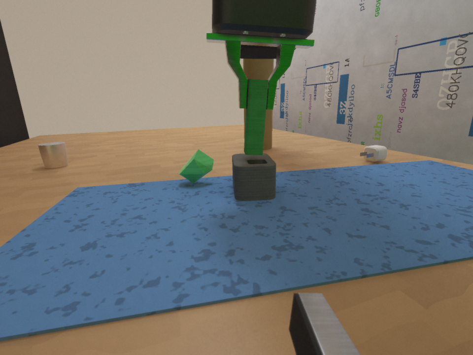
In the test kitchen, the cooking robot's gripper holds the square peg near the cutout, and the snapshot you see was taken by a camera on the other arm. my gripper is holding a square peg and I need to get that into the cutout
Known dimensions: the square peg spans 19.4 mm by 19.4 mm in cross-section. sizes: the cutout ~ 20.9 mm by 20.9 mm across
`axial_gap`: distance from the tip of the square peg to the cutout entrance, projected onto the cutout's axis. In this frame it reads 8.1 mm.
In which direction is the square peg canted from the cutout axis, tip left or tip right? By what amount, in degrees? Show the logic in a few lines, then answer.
Tip at [253, 152]
50 mm back along its center line: [255, 107]
If it were straight, that would be at [252, 106]
The difference has a component of 3.2 px right
At about 0.94 px/mm, that's 3.2 / 0.94 = 3.4 mm
Its rear end leans asin(3.4 / 50) = 4° that way, so its tip points left
=> Left, 4°

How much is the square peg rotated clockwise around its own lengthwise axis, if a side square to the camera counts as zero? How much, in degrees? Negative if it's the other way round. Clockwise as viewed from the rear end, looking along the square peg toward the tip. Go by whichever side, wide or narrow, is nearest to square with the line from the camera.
-9
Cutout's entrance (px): [256, 161]
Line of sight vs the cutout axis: 77°
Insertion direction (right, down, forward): [0.02, 0.96, 0.27]
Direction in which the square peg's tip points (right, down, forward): [-0.04, 0.95, 0.32]
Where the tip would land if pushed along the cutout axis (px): [253, 160]
